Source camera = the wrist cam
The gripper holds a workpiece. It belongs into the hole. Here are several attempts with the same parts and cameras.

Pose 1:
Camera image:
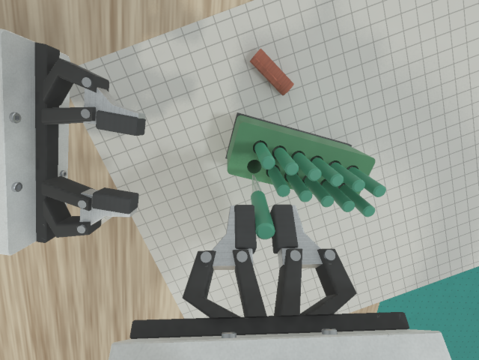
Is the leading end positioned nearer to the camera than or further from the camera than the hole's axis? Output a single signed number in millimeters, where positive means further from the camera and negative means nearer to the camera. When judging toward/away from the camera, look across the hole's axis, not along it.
2.7
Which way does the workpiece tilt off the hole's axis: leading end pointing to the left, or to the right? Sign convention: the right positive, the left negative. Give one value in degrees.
1
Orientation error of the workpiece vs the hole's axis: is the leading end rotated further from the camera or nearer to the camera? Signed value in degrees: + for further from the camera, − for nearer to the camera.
2
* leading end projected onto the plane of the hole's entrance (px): (251, 170)
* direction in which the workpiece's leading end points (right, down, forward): [-0.02, -0.35, 0.94]

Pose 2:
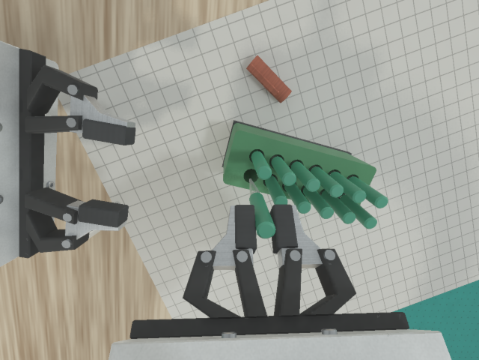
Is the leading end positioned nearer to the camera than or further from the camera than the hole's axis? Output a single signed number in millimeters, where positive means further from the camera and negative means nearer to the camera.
1.6
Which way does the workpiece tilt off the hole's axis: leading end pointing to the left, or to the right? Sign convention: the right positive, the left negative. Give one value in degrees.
-1
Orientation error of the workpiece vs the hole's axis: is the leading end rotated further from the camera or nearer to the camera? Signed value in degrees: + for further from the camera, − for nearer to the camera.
3
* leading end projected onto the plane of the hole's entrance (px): (250, 178)
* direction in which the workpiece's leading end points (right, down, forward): [-0.05, -0.30, 0.95]

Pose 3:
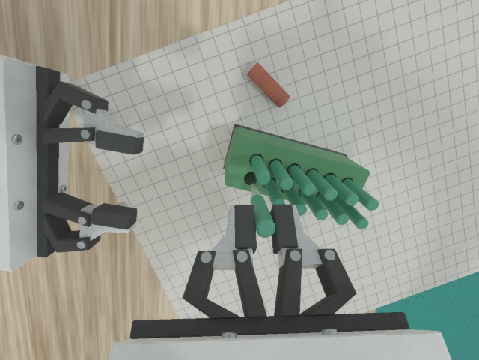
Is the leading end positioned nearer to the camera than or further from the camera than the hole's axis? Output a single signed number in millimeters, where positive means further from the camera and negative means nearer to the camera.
0.0
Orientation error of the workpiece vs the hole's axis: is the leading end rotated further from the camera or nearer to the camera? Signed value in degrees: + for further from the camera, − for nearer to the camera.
8
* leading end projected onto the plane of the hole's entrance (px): (251, 178)
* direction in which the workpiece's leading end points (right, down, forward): [-0.02, -0.24, 0.97]

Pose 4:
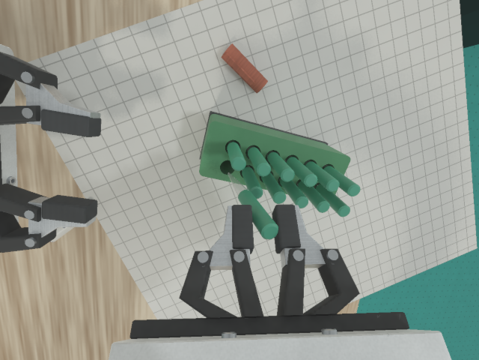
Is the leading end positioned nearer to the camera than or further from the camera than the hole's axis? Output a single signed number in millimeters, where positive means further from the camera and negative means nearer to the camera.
2.8
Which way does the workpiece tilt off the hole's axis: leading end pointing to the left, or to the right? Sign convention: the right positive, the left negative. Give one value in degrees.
-10
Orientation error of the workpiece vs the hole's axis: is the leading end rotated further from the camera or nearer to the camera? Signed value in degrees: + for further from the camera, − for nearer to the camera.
-3
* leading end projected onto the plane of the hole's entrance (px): (228, 170)
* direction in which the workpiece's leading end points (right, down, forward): [-0.29, -0.37, 0.88]

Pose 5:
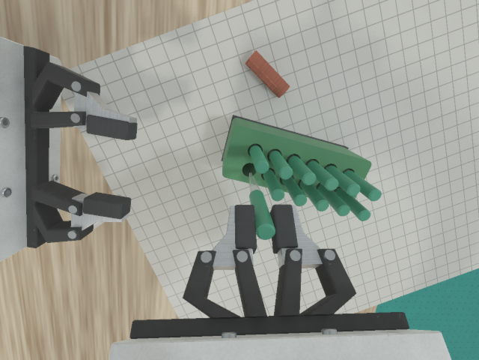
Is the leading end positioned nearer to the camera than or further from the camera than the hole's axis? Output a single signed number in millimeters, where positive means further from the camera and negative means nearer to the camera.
0.0
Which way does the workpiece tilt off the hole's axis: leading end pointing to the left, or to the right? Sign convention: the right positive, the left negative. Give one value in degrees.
0
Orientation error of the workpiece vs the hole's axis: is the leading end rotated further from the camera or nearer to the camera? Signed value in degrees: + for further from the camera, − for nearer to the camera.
0
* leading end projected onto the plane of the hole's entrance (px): (249, 169)
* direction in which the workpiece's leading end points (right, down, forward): [-0.05, -0.37, 0.93]

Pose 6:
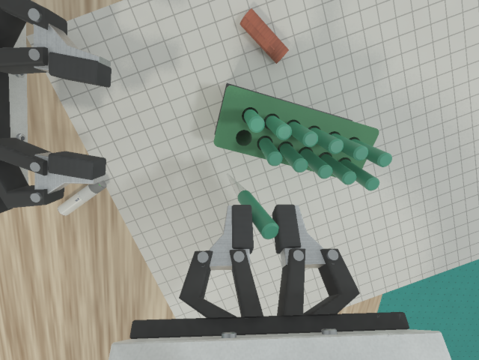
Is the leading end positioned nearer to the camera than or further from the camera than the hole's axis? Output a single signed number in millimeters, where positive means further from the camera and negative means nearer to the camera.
25.1
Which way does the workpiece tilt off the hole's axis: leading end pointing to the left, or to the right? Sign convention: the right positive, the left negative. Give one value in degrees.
-14
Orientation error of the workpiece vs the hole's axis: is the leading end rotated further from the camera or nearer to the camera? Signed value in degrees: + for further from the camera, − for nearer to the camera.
-2
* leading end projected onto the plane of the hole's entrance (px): (227, 173)
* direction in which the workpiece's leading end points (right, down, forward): [-0.30, -0.36, 0.89]

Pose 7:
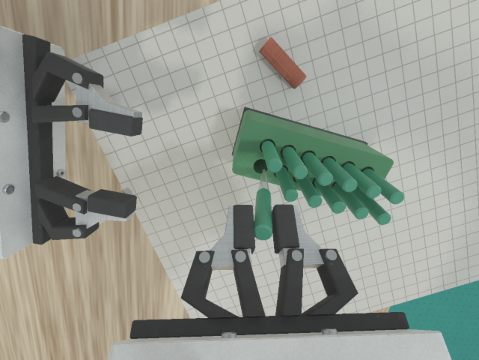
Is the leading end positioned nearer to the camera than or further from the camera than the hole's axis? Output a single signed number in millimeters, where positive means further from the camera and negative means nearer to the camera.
3.4
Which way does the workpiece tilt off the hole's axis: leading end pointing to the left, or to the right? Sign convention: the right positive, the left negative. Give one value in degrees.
6
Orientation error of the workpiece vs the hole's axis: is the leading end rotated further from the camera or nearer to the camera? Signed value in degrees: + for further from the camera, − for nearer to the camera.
2
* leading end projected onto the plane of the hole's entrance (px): (264, 170)
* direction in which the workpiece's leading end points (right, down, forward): [0.10, -0.41, 0.91]

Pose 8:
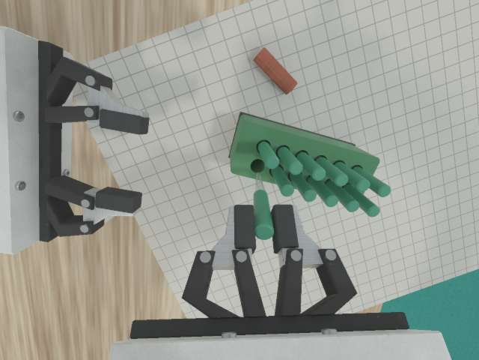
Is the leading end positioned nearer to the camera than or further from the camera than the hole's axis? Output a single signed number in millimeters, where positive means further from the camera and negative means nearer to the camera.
2.0
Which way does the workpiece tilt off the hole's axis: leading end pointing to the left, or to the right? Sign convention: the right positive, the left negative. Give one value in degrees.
4
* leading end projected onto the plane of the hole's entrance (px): (256, 168)
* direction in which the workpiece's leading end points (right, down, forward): [0.04, -0.37, 0.93]
